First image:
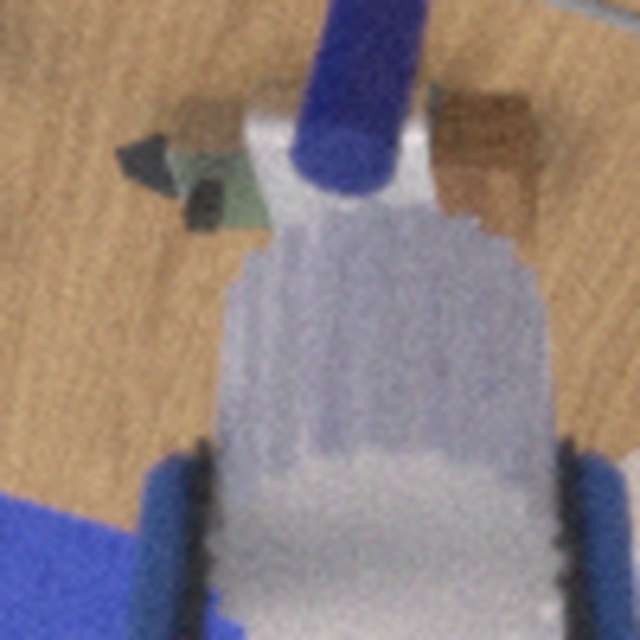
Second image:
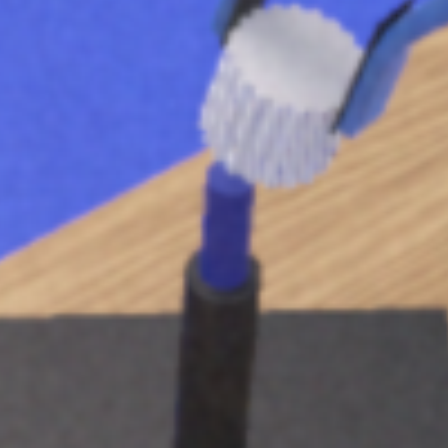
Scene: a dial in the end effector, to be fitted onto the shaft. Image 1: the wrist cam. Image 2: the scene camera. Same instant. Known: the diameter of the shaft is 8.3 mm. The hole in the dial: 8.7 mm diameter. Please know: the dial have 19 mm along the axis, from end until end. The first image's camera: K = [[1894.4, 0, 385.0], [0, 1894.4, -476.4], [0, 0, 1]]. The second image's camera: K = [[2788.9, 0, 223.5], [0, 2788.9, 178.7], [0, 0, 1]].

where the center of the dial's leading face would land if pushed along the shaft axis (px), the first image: [415, 161]
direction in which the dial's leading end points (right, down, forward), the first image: [0.00, -0.45, 0.89]
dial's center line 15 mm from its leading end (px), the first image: [385, 514]
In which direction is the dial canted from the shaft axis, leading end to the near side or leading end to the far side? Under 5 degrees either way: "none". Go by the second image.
none
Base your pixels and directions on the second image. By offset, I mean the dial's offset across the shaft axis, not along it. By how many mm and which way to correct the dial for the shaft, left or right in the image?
5.3 mm left
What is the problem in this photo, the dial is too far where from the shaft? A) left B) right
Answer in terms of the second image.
B
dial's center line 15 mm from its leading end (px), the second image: [292, 73]
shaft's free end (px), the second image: [231, 175]
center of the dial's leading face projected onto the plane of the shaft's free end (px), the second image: [262, 189]
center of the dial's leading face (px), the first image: [385, 314]
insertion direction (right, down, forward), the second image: [-0.05, 0.66, 0.75]
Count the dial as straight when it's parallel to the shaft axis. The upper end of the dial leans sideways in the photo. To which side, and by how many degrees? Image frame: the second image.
Right, 11.4°
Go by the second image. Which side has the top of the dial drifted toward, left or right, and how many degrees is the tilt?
Right, 11.4°
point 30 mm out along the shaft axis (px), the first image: [250, 549]
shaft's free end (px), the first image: [342, 161]
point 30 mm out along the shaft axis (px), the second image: [241, 47]
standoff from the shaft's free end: 13.1 mm
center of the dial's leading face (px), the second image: [267, 134]
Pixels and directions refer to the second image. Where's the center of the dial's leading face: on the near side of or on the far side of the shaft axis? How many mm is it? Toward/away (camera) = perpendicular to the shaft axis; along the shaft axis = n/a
near side, 2.3 mm
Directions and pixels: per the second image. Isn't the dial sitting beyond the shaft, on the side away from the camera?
No
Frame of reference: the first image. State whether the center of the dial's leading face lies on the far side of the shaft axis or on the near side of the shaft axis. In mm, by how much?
near side, 2.0 mm
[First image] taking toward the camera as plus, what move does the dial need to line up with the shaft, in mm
-2.0 mm
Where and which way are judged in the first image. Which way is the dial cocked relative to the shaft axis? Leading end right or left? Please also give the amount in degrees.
left, 9.0 degrees
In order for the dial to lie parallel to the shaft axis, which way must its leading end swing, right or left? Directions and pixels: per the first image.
right
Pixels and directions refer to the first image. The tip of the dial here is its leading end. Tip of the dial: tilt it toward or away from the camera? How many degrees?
Toward, 7.2°
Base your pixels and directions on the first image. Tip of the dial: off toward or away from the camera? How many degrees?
Away, 7.2°
